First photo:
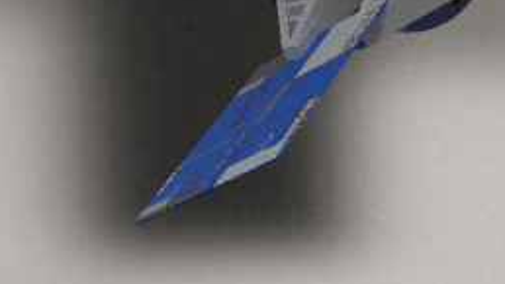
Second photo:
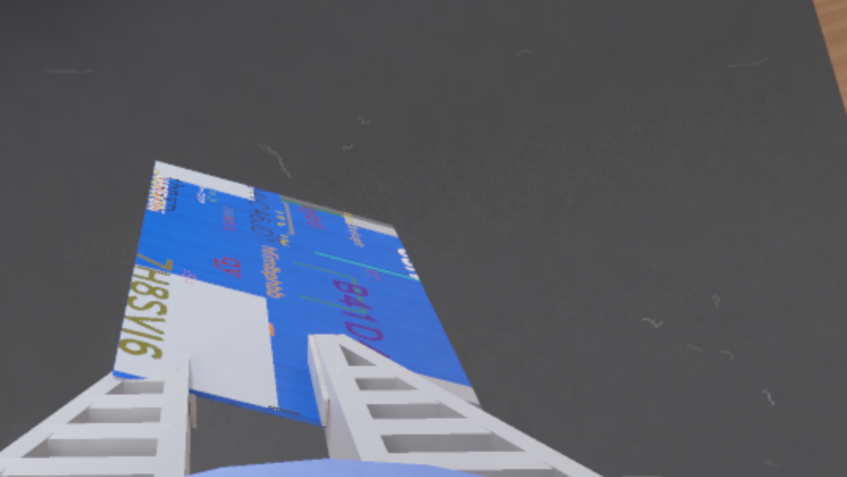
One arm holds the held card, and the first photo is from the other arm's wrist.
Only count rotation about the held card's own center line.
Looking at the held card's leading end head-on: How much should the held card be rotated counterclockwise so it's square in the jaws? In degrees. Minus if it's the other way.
-17
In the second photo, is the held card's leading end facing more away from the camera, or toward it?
Away
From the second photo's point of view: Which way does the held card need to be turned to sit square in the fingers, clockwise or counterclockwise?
Counterclockwise
